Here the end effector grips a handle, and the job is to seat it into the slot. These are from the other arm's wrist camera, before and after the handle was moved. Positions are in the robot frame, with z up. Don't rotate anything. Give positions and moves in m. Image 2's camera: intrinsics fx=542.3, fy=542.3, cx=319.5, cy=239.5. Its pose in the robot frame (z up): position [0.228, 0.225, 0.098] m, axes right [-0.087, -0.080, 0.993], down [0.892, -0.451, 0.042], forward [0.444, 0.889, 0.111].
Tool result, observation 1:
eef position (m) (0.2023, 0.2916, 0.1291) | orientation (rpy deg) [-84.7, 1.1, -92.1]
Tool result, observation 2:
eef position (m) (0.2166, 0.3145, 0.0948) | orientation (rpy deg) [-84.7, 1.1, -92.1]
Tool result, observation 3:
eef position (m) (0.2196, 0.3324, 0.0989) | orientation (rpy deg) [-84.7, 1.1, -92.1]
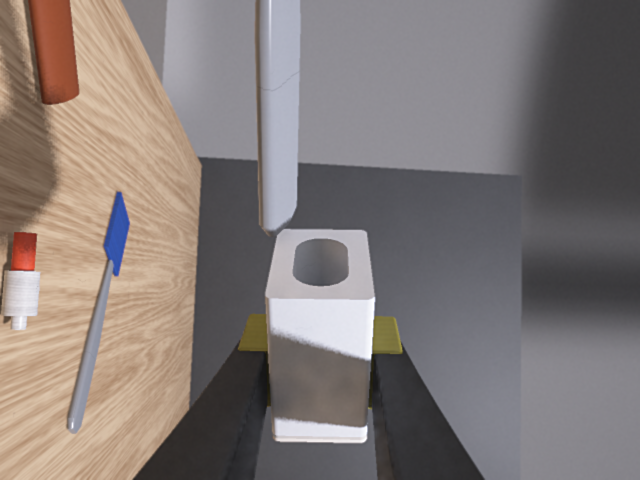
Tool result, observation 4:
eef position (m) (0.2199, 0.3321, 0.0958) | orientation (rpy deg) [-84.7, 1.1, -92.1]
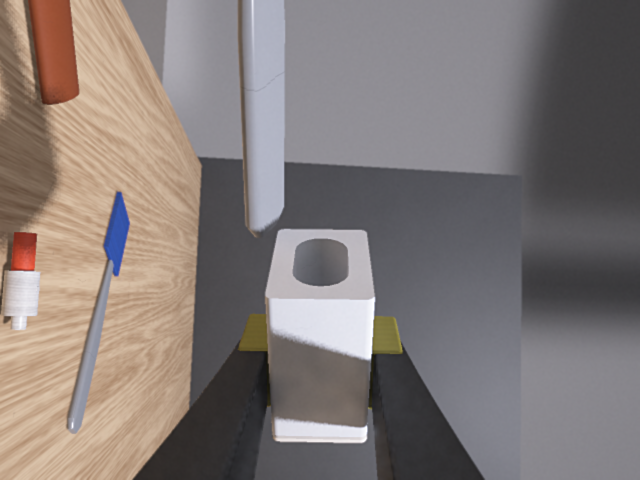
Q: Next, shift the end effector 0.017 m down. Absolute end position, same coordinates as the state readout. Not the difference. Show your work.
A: Now at (0.2199, 0.3321, 0.0958)
Move by (0.0000, 0.0000, -0.0170)
x: 0.2199 + 0.0000 = 0.2199
y: 0.3321 + 0.0000 = 0.3321
z: 0.0958 - 0.0170 = 0.0788
So: (0.2199, 0.3321, 0.0788)
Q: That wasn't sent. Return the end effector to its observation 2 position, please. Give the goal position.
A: (0.2166, 0.3145, 0.0948)
